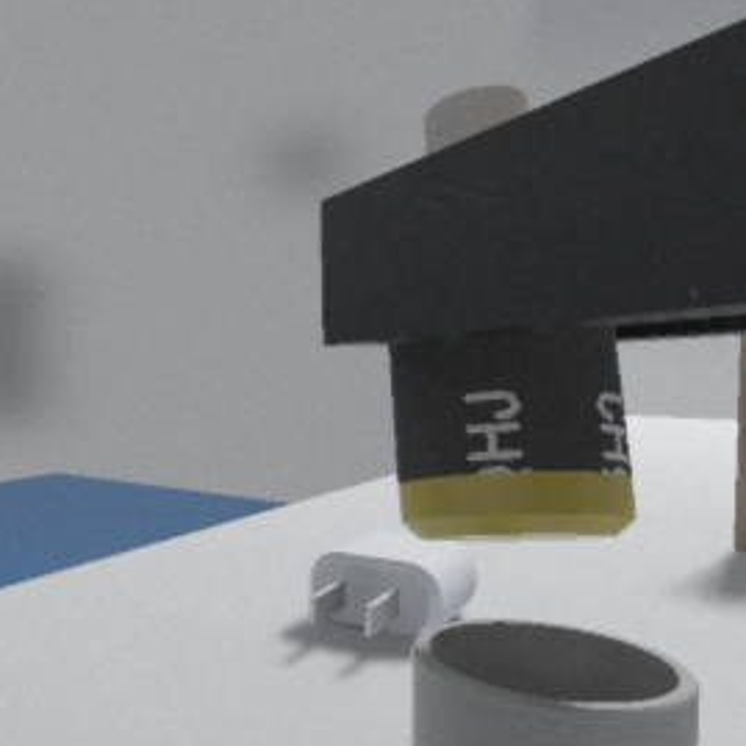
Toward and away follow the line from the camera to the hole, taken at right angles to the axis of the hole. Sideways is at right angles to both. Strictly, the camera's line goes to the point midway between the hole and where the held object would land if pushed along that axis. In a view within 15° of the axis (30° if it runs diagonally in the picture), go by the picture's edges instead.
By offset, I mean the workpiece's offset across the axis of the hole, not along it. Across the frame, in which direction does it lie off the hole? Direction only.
left
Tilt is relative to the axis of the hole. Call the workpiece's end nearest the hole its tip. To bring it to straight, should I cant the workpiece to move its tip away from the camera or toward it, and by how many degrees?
Tip away from the camera, 14°
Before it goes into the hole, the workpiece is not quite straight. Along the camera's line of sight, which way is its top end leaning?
Away from the camera
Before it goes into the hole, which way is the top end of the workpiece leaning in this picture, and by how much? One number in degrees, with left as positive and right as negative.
6°
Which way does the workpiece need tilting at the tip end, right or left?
Left
